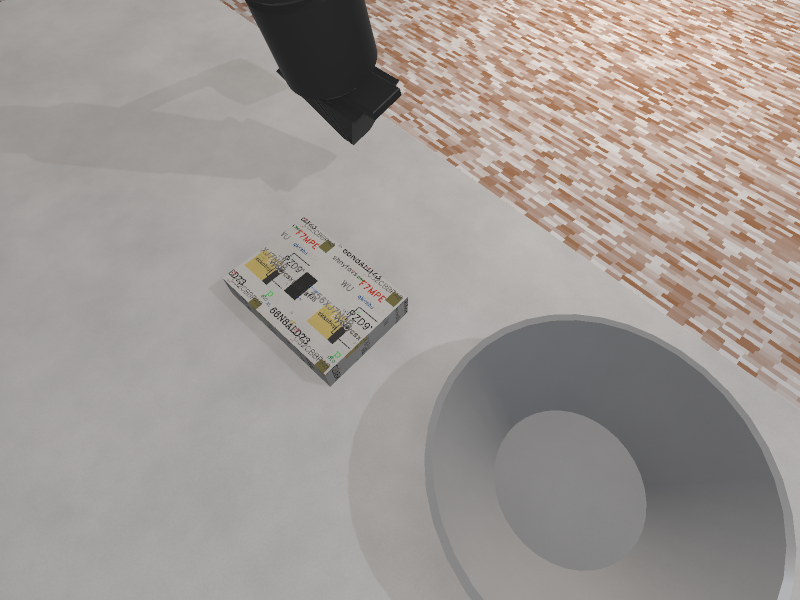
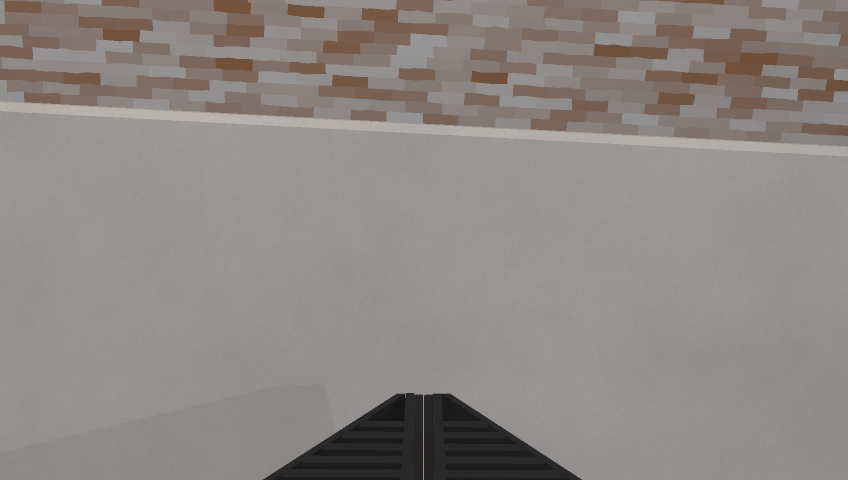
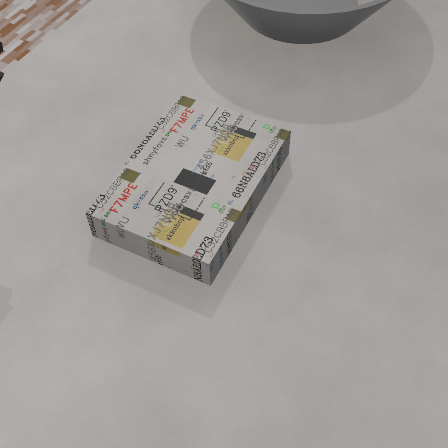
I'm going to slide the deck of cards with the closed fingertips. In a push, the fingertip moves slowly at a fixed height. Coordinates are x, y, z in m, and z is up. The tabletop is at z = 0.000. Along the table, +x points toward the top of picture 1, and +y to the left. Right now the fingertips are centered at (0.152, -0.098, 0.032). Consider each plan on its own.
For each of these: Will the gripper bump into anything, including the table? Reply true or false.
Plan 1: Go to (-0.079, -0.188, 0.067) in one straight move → false
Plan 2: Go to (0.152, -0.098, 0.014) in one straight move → false
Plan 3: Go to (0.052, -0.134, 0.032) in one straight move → false
